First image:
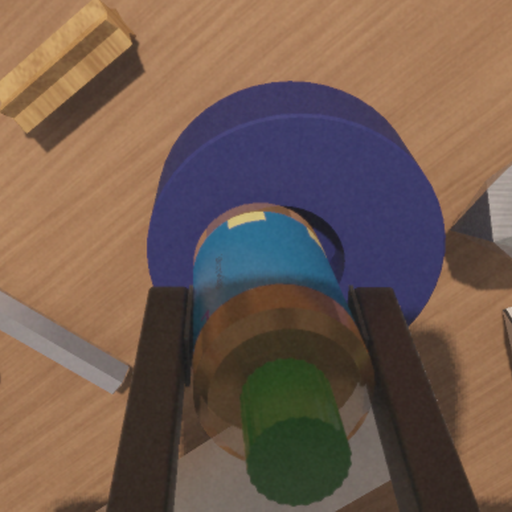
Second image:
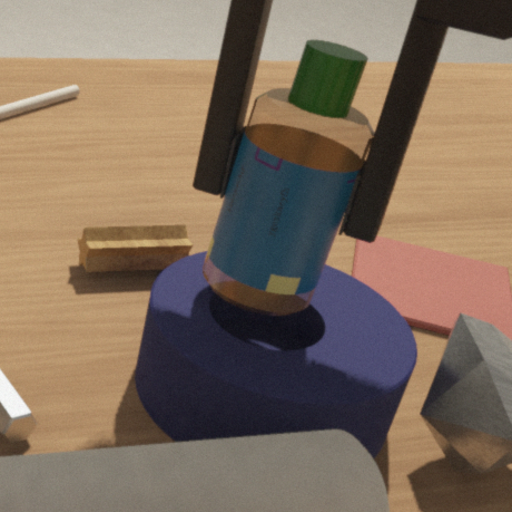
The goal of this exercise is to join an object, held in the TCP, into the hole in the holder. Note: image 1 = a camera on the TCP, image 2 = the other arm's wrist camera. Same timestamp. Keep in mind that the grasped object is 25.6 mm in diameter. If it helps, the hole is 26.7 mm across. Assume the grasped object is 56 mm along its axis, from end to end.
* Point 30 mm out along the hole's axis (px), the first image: (292,360)

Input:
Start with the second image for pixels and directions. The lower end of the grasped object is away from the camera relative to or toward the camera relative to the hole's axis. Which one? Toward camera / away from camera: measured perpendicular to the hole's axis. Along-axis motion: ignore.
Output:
Away

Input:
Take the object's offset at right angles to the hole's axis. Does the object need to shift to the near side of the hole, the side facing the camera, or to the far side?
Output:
near

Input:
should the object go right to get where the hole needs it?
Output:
yes

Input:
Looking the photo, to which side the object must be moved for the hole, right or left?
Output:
Right
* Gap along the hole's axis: 3.3 mm
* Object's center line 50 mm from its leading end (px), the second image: (326,79)

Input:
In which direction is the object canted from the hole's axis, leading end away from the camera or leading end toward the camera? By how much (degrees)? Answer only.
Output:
Toward, 6°

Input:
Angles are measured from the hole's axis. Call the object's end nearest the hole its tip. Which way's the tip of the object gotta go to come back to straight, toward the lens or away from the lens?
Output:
Away
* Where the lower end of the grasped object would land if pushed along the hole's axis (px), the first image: (256,251)

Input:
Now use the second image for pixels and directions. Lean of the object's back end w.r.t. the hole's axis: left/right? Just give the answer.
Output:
Right

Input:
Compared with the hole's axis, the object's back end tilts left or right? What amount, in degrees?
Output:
Right, 4°
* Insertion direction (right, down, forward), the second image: [-0.12, 0.82, 0.57]
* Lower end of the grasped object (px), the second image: (253,290)
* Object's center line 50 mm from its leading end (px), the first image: (292,427)
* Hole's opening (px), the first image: (280,264)
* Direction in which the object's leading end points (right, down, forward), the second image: [-0.20, 0.84, 0.50]
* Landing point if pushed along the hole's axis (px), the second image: (250,302)
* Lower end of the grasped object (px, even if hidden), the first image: (257,259)
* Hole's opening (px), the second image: (267,315)
